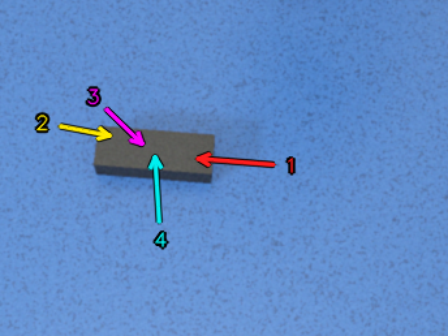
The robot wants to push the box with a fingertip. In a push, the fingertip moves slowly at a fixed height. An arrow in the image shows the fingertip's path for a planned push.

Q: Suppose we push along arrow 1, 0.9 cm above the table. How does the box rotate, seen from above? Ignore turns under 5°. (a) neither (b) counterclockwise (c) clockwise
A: a
